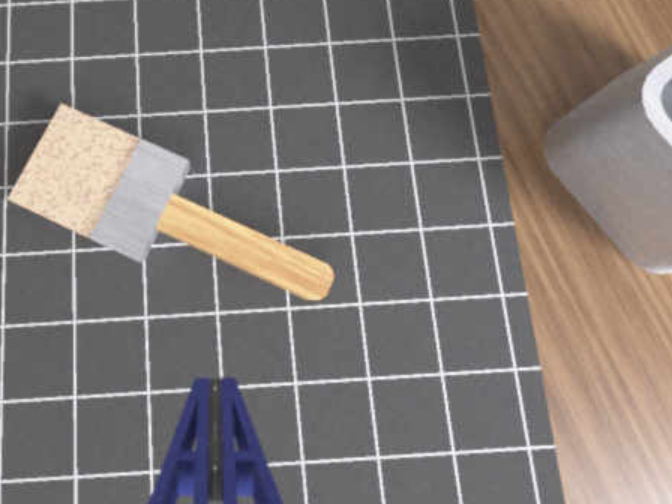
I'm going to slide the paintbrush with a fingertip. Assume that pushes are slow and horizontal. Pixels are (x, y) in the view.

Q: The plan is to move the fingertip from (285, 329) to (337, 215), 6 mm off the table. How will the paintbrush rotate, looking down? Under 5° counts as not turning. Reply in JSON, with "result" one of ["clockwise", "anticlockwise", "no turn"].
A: {"result": "anticlockwise"}
